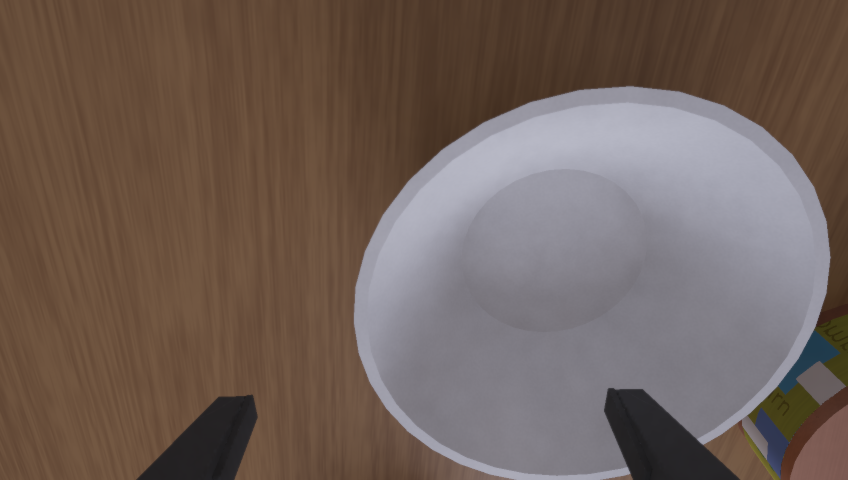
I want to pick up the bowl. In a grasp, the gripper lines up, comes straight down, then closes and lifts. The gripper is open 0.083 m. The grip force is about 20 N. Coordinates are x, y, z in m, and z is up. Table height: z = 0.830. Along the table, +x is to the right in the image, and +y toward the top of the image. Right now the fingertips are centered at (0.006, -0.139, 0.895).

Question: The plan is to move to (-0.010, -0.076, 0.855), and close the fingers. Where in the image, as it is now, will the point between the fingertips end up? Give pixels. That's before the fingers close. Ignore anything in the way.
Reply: (367, 99)

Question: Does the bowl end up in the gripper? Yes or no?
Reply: No

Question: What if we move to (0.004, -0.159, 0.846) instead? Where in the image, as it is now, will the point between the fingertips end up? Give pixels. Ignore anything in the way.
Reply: (422, 341)

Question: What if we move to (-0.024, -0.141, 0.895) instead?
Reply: (303, 410)
